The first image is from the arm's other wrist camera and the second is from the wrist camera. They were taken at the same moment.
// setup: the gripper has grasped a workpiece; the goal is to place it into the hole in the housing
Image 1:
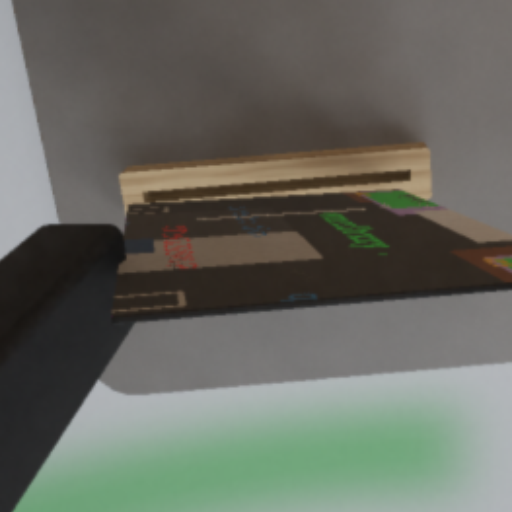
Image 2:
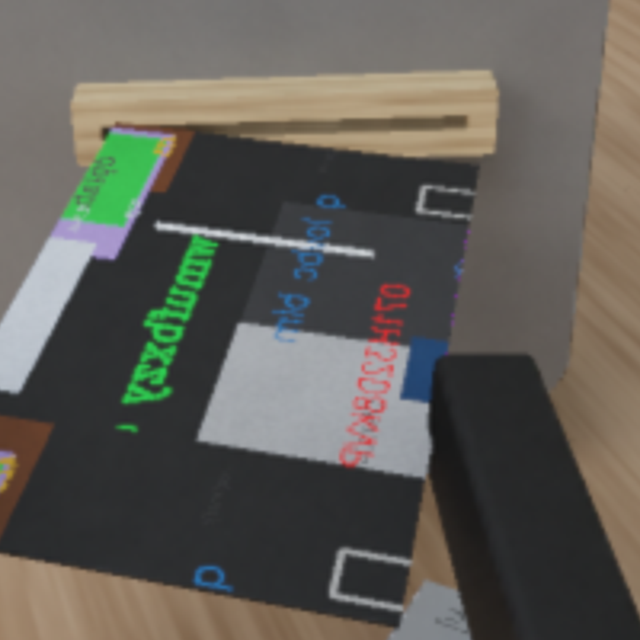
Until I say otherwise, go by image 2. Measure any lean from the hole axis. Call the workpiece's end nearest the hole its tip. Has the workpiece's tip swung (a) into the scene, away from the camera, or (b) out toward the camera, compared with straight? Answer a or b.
b

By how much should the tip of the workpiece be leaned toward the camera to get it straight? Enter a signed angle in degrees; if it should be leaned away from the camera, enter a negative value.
-5°

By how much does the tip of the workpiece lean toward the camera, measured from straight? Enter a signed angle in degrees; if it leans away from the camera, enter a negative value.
5°

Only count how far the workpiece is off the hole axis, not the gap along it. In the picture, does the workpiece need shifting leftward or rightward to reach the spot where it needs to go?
It needs shifting leftward.

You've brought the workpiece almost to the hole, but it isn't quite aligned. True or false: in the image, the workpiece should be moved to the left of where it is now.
True

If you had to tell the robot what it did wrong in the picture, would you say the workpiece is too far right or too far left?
I'd say it's too far right.

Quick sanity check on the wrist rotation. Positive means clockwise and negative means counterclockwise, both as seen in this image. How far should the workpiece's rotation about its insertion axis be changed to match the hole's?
-4°

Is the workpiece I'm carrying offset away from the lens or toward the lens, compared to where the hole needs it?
It's offset toward the lens.

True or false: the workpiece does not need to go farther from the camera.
False

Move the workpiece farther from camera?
Yes

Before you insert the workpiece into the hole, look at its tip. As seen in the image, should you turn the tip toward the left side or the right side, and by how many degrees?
The left side, 11 degrees

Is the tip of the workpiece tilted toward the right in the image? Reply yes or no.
yes

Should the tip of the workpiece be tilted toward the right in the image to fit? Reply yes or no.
no
